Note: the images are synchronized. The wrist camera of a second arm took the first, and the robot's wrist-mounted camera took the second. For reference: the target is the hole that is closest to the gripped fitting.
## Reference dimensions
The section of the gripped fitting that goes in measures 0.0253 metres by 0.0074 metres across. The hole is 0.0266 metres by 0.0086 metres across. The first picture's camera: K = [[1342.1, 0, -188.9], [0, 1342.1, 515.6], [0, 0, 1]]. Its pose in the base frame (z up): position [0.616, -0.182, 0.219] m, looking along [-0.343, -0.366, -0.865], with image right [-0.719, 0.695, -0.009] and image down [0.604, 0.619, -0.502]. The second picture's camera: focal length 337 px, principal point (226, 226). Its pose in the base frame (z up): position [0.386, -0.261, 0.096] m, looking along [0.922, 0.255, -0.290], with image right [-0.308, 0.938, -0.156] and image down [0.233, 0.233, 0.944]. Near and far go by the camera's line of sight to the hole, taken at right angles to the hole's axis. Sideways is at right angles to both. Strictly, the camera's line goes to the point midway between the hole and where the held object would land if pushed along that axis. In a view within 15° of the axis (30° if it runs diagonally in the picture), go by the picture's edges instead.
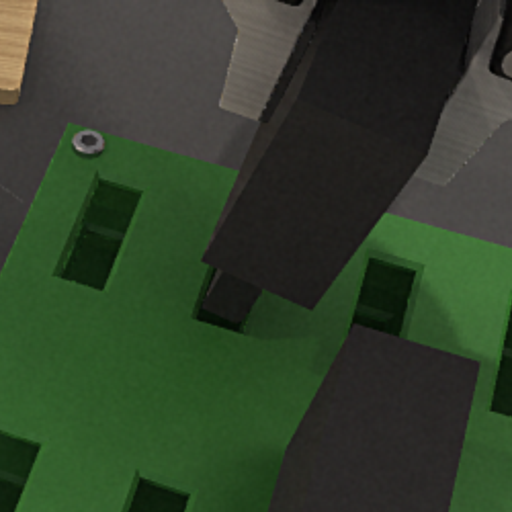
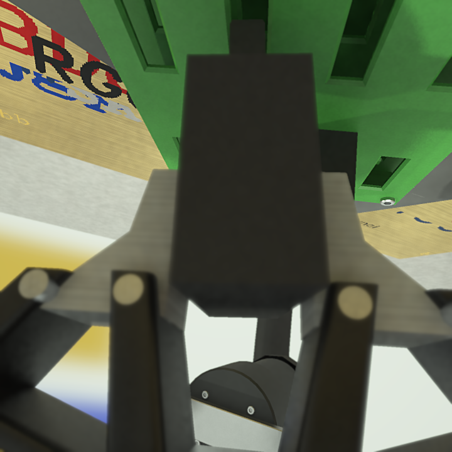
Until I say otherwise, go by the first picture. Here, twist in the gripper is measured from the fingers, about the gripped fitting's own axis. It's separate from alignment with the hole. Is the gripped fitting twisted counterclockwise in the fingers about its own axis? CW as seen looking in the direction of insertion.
No

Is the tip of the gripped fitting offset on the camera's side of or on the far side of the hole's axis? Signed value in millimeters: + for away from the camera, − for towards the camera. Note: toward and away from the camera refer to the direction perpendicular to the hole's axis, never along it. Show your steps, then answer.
The first picture: tip at (237, 271), hole at (238, 270)
The second picture: tip at (246, 60), hole at (249, 36)
Let g be the gap along the axis, d the offset away from the first picture's camera, and s the offset to the right in the first picture
s ≈ -0.2 mm
In the first picture it looks -0.4 mm out along the axis: 0.69 g + 0.73 d = -0.4
In the second picture it looks 5.3 mm out along the axis: 0.69 g - 0.72 d - 0.09 s = 5.3
Solving: g = 3.6 mm, d = -3.9 mm
Answer: -3.9

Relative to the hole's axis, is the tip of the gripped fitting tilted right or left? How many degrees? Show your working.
Tip at (237, 271)
50 mm back along its center line: (373, 57)
If it were straight, that would be at (327, 48)
The difference has a component of 46.9 px right
At about 7.03 px/mm, that's 46.9 / 7.03 = 6.7 mm
Its tail end leans asin(6.7 / 50) = 8° that way, so its tip points left
Answer: Left, 8 degrees

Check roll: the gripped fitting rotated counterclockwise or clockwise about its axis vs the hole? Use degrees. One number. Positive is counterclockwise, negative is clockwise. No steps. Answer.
-3
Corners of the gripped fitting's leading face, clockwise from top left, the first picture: (237, 222), (270, 237), (236, 323), (201, 308)
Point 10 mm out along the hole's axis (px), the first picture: (253, 232)
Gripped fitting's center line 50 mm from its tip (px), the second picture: (245, 256)
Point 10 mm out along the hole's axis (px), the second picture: (243, 70)
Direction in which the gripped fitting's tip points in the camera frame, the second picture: [0.02, -0.94, 0.33]
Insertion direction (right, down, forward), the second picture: [0.16, -0.94, 0.29]
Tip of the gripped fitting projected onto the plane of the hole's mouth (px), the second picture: (248, 49)
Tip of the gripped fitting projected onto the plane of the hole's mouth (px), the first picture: (231, 284)
